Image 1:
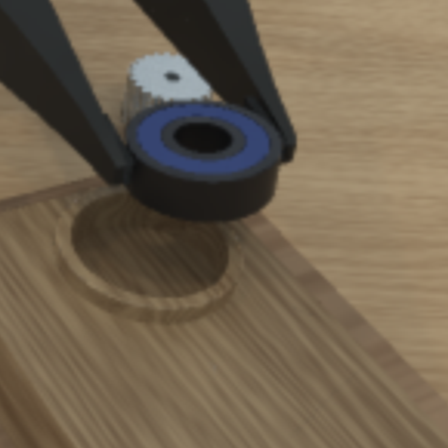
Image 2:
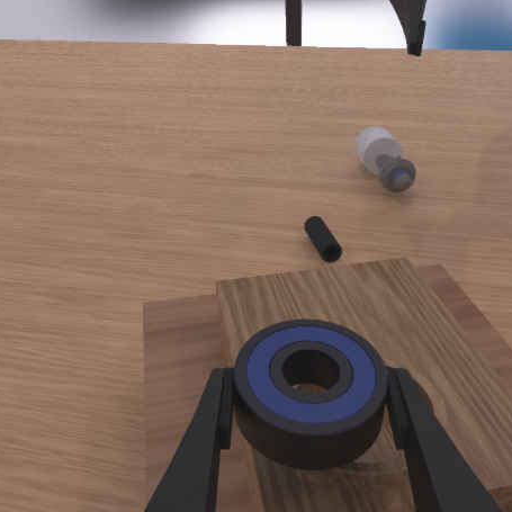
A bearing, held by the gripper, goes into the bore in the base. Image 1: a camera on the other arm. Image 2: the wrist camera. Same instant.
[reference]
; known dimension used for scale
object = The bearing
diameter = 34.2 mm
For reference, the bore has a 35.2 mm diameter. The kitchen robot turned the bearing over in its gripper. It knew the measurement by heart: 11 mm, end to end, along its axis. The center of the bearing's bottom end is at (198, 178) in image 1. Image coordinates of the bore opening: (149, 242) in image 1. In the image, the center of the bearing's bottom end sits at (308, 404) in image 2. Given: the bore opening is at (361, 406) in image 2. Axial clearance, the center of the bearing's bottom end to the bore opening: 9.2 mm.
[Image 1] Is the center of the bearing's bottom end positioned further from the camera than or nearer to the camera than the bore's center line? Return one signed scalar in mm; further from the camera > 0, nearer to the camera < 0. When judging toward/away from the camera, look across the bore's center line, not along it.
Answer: 15
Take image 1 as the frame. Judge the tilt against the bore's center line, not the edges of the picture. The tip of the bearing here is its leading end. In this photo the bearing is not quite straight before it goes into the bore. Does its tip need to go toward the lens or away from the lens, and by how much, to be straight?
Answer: Away from the lens, 4°
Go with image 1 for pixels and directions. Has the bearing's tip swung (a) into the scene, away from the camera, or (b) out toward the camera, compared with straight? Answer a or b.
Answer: b
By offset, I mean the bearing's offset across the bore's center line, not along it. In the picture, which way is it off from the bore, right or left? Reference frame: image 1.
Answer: right
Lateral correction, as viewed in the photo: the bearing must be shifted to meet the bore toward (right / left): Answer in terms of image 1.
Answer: Left
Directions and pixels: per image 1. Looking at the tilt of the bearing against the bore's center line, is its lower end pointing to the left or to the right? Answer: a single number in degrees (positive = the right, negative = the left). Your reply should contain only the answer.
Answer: 6
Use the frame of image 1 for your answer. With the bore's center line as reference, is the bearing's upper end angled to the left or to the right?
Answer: Left
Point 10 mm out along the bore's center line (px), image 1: (157, 208)
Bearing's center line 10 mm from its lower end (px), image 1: (202, 141)
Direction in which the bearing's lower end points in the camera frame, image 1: [0.01, 0.84, 0.54]
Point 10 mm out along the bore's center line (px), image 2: (362, 374)
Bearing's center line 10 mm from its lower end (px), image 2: (310, 373)
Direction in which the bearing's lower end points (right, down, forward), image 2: [-0.03, 0.87, 0.48]
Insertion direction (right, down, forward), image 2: [0.03, 0.92, 0.39]
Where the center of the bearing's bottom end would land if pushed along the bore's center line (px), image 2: (308, 435)
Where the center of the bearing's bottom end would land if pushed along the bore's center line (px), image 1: (190, 209)
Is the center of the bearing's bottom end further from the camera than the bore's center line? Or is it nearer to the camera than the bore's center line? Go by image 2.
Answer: Nearer
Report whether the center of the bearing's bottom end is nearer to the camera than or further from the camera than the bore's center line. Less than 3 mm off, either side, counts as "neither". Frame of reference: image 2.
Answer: Nearer
